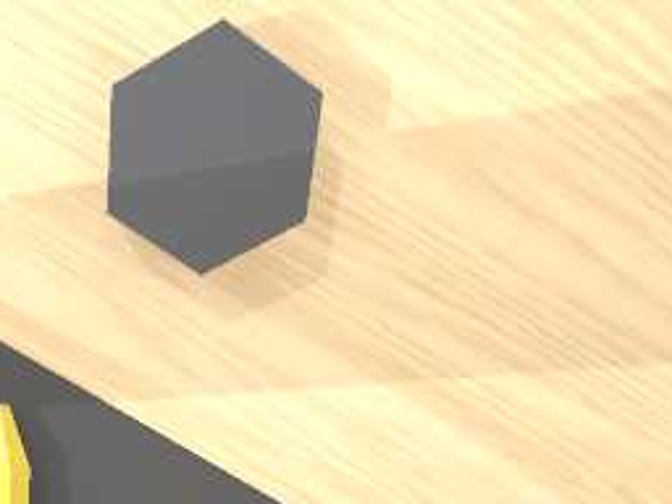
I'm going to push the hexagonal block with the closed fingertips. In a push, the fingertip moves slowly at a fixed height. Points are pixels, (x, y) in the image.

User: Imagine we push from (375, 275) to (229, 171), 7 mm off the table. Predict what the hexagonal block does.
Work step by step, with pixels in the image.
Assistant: In the image, it goes mostly left.
The center of mass is at (206, 154).
The push's line passes through the center of mass.
Pushing left, through the center of mass, slides it with almost no turn.
Answer: It slides along with almost no turn.
